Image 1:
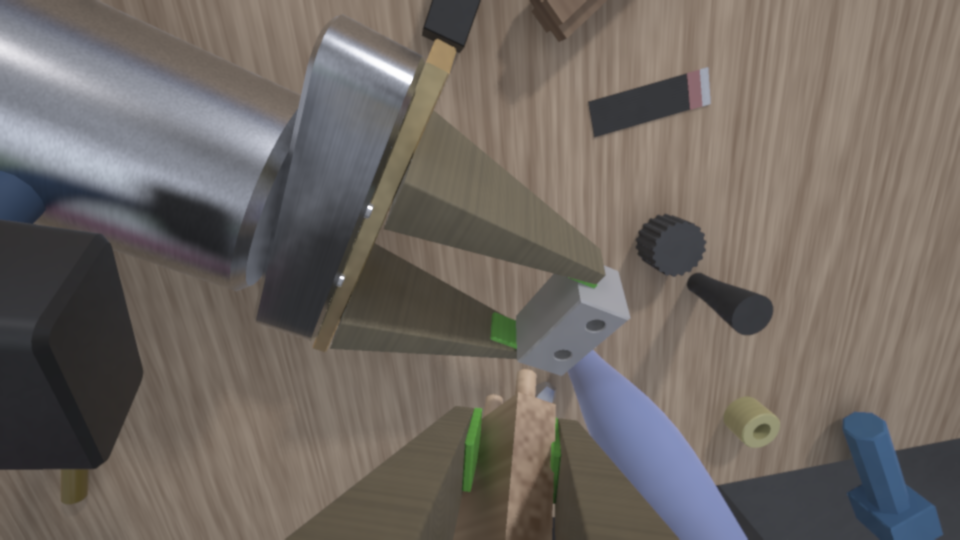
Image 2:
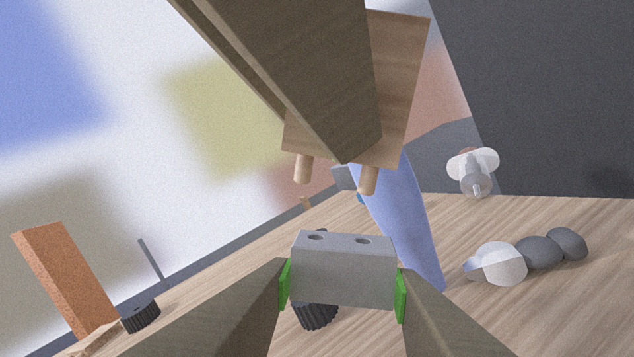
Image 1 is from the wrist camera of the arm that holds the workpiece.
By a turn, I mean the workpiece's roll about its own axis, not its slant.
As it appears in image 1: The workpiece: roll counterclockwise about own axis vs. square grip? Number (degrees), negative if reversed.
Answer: -26
